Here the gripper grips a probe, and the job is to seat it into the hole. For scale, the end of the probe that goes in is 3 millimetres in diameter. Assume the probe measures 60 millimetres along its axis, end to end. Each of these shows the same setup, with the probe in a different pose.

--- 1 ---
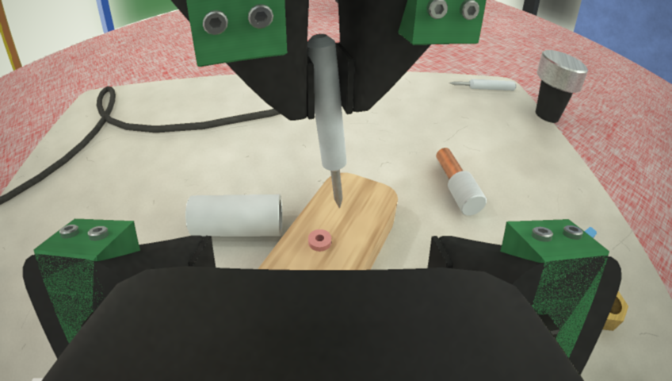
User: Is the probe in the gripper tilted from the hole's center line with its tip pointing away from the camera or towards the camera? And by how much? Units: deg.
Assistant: Towards, 1°
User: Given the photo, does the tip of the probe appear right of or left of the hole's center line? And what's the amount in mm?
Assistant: Right, 6.9 mm
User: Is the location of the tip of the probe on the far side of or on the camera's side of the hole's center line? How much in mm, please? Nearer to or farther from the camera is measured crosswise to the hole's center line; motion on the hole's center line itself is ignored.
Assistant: Far side, 0.5 mm
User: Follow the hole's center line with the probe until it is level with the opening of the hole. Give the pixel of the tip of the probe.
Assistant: [338, 237]

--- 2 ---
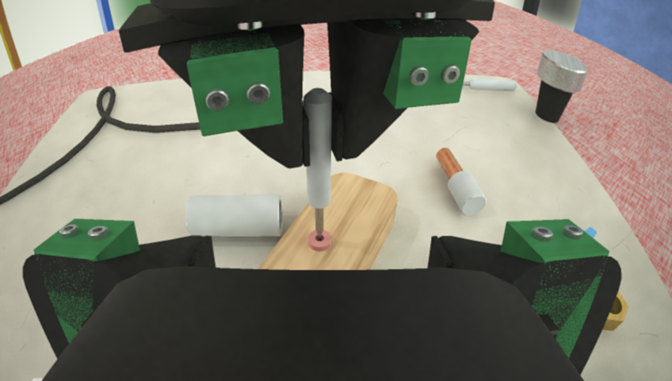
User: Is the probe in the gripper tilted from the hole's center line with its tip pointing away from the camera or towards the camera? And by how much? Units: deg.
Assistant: 0°
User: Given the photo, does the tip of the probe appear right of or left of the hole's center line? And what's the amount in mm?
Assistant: 0.0 mm
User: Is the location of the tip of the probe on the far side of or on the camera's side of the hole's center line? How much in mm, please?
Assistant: 0.0 mm
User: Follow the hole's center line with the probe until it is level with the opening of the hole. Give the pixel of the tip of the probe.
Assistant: [319, 237]

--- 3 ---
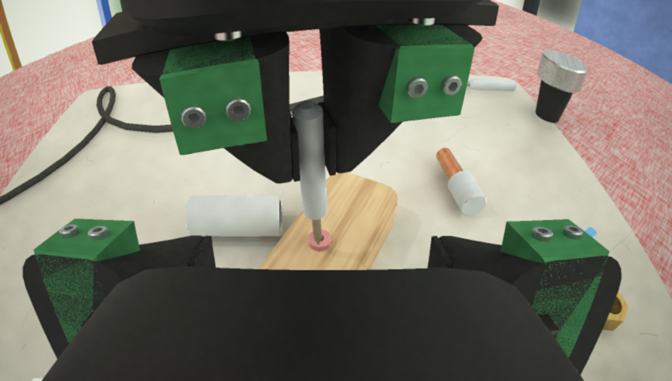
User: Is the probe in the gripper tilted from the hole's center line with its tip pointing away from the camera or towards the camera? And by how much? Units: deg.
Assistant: Away, 4°
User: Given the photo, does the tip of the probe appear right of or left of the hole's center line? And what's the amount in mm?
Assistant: Left, 0.5 mm
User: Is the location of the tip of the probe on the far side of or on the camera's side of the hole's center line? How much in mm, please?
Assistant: Camera's side, 4.0 mm
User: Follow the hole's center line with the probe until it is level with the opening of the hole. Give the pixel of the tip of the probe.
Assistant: [318, 246]

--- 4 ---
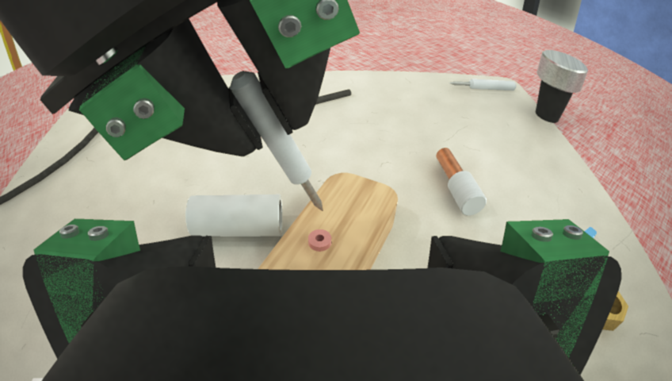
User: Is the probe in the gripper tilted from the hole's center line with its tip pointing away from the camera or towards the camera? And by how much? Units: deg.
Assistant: Away, 4°
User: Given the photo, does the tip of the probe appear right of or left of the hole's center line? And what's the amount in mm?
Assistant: Right, 1.2 mm
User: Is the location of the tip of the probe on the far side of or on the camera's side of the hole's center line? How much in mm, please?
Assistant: Far side, 4.5 mm
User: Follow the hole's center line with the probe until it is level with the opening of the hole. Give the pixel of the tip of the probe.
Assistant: [322, 228]

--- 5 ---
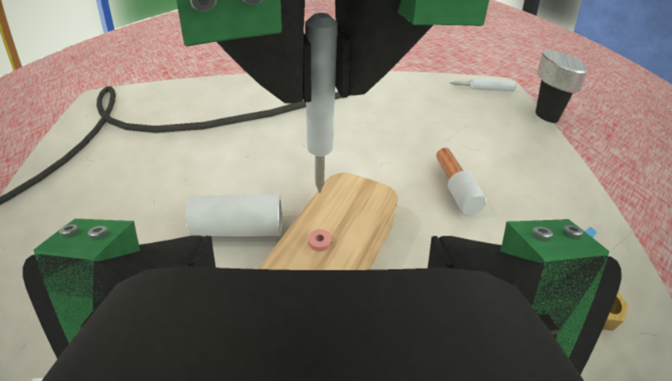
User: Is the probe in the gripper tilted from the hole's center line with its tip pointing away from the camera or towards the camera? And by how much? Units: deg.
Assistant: Away, 3°
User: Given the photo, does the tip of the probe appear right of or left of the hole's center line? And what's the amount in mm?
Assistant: Right, 0.3 mm
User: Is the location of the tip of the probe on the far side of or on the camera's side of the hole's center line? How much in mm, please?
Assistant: Far side, 0.9 mm
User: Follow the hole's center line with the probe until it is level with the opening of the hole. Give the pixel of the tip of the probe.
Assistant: [320, 236]

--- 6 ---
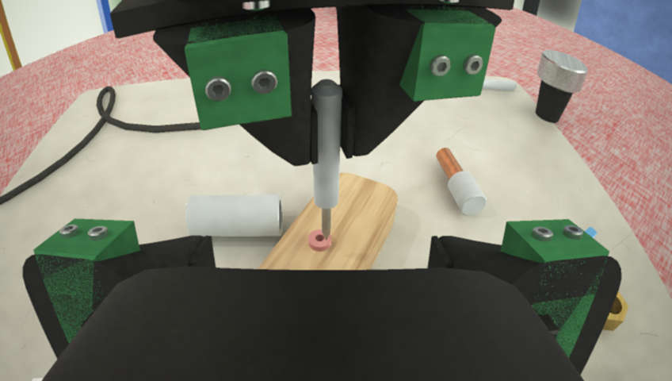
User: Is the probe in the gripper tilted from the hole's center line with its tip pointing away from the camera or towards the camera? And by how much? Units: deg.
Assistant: 0°
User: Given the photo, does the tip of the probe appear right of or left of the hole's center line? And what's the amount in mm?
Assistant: Right, 2.3 mm
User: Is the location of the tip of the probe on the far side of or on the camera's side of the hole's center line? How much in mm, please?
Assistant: Camera's side, 5.5 mm
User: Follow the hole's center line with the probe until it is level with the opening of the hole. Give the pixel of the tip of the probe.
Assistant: [326, 249]

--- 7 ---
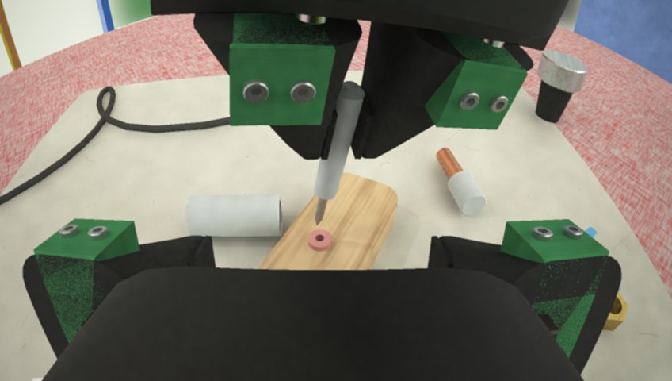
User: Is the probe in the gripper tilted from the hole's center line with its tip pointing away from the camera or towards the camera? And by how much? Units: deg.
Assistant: Away, 7°
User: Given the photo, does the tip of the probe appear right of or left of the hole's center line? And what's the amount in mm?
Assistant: Left, 0.9 mm
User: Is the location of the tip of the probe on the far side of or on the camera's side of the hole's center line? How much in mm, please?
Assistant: Far side, 1.2 mm
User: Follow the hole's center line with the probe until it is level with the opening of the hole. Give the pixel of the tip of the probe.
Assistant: [317, 235]

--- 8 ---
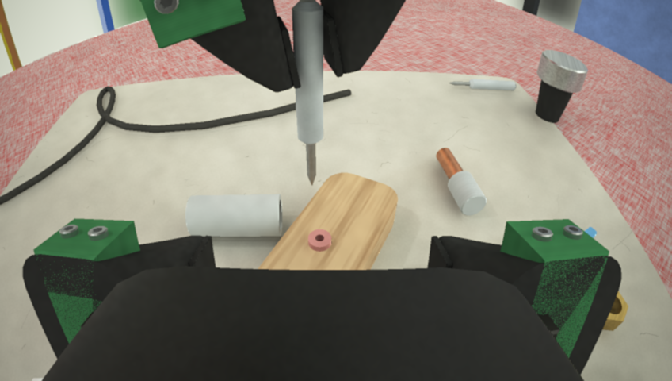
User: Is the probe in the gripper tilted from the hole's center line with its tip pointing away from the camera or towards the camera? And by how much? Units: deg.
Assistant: 0°
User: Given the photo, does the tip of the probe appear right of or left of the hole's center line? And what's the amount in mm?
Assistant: Left, 2.2 mm
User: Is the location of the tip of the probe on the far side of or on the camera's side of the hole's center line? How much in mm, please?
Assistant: Far side, 2.3 mm
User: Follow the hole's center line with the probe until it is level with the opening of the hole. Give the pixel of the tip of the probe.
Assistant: [313, 233]
